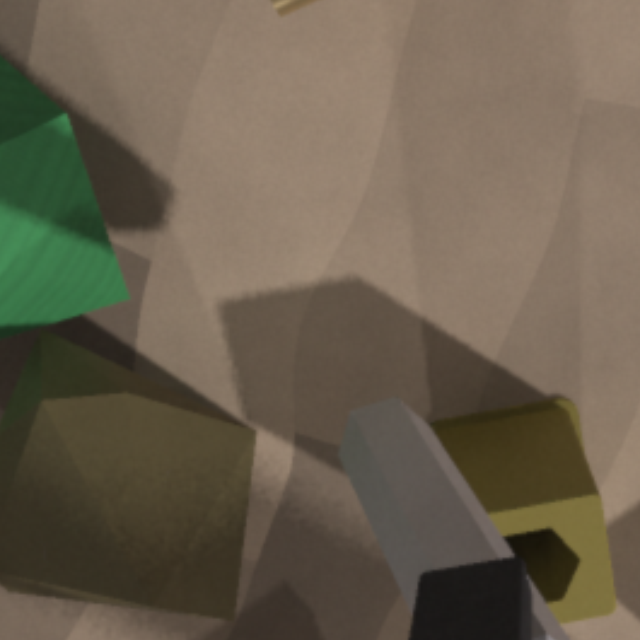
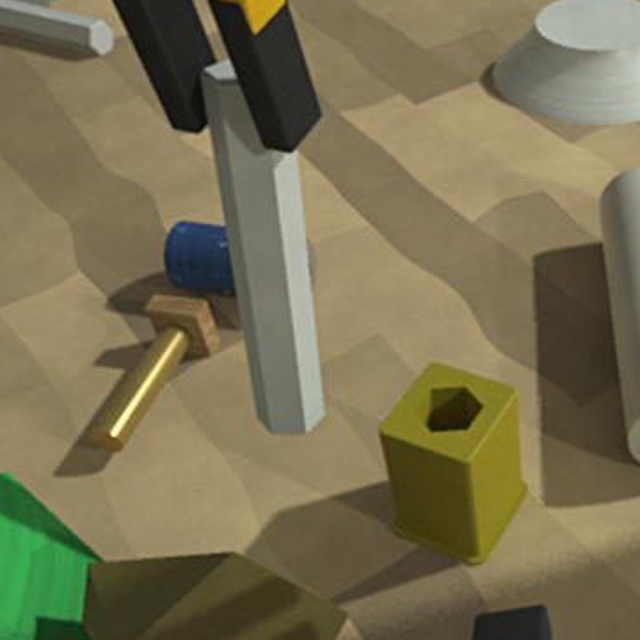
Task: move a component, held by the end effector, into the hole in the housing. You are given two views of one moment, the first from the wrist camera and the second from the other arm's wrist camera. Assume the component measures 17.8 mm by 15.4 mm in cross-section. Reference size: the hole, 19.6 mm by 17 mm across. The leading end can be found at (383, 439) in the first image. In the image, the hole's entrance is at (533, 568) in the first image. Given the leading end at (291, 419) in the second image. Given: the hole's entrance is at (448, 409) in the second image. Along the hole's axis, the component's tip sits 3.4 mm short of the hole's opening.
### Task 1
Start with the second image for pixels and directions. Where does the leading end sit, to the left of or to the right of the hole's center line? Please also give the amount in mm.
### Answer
Left, 42.2 mm

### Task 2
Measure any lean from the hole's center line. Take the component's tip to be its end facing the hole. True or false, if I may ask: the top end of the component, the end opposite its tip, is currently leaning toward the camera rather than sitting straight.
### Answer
False

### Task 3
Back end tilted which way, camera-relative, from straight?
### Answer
Away from the camera.
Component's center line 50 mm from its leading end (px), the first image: (449, 558)
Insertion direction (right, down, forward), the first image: [-0.11, -0.39, 0.92]
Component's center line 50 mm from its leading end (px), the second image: (268, 247)
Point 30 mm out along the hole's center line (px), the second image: (437, 325)
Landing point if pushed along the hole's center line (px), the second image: (294, 427)
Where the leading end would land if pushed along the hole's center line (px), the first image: (382, 431)
